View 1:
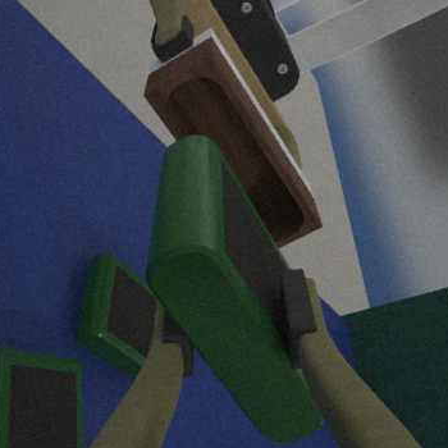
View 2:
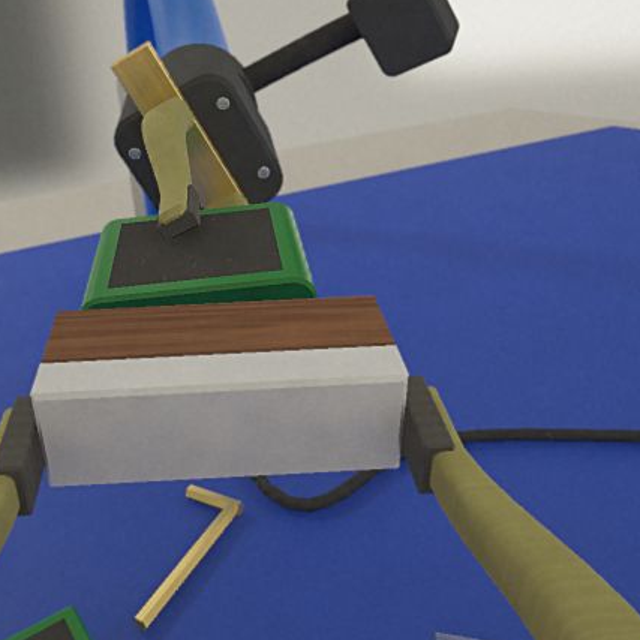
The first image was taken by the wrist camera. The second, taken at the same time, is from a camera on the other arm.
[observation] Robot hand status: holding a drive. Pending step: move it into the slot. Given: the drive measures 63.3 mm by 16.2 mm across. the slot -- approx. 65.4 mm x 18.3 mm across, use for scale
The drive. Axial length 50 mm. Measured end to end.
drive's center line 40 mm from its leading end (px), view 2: [198, 244]
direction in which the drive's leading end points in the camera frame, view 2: [0.03, 0.43, -0.90]
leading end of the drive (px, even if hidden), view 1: [233, 224]
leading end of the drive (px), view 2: [198, 315]
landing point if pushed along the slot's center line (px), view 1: [230, 185]

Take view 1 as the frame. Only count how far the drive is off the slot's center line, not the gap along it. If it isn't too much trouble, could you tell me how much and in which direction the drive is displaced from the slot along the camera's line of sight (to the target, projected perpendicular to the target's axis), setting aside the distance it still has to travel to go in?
6.9 mm away from the camera

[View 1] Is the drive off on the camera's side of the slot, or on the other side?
the other side
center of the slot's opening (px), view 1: [239, 166]
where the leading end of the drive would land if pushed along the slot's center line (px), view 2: [199, 367]
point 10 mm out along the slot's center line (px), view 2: [217, 321]
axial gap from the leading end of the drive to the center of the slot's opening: 21.8 mm
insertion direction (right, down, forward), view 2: [0.03, 0.44, -0.90]

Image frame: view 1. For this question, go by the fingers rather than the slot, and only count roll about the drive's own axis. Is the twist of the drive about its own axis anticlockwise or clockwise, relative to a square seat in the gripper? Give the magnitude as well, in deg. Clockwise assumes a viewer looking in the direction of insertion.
anticlockwise, 23.9°
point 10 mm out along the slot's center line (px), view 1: [240, 182]

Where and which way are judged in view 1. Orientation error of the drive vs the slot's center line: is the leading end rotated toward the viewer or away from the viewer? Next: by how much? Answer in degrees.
toward, 0.1°

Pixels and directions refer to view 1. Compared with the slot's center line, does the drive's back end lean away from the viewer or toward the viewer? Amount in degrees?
away, 0.1°
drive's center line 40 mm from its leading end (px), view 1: [240, 325]

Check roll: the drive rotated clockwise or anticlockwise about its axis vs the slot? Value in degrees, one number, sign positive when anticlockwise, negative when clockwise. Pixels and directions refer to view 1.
-3.7

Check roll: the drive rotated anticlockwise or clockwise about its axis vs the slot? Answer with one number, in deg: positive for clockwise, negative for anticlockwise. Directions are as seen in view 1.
3.7
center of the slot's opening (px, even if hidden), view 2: [218, 345]

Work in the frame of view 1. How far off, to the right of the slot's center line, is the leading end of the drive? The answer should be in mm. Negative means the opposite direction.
-3.2

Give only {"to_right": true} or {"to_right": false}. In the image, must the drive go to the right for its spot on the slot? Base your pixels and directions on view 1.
{"to_right": true}
